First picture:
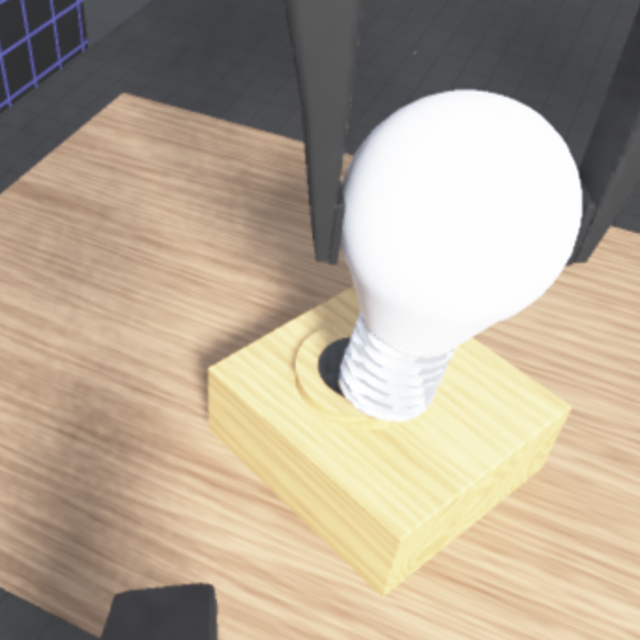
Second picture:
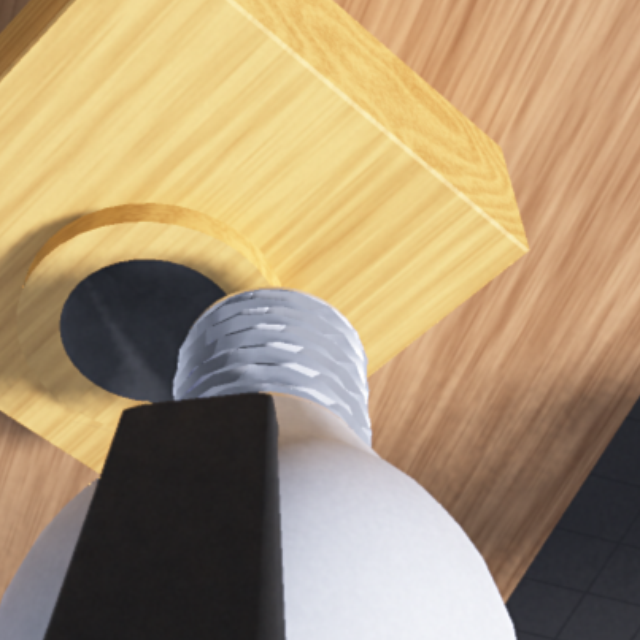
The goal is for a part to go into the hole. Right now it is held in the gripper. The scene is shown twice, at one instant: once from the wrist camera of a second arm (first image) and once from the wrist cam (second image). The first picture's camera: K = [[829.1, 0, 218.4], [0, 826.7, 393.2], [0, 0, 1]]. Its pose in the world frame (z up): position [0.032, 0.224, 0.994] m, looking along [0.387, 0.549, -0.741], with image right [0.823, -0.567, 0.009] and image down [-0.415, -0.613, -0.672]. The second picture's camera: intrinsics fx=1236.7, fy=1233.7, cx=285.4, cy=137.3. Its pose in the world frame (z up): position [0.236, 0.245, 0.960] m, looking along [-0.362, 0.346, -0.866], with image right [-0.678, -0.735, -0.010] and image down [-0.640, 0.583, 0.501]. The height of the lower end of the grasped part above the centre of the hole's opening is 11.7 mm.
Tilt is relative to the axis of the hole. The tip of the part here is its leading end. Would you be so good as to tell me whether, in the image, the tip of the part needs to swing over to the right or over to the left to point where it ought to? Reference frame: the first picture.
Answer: It needs to swing 7° over to the right.
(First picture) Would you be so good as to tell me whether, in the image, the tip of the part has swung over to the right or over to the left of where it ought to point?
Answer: It has swung 7° over to the left.
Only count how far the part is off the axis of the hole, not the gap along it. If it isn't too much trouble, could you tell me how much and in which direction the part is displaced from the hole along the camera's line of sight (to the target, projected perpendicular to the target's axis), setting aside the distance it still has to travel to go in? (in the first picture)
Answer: 17.4 mm toward the camera
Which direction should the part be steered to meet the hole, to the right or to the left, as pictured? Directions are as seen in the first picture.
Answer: It should be steered to the left.
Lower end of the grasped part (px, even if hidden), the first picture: [383, 387]
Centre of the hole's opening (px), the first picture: [362, 367]
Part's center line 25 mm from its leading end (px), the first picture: [411, 319]
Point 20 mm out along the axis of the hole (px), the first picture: [372, 318]
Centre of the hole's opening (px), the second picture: [151, 333]
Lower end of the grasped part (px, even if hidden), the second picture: [273, 362]
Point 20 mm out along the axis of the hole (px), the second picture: [135, 428]
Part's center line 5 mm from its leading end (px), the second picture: [271, 383]
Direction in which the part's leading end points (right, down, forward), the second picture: [0.03, -0.40, 0.92]
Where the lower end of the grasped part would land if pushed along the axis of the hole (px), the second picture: [274, 309]
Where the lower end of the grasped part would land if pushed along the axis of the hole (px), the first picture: [377, 415]
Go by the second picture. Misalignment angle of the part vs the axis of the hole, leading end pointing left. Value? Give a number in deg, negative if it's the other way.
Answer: -2
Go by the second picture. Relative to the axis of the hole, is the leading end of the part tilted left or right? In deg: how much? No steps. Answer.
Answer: Right, 2 deg
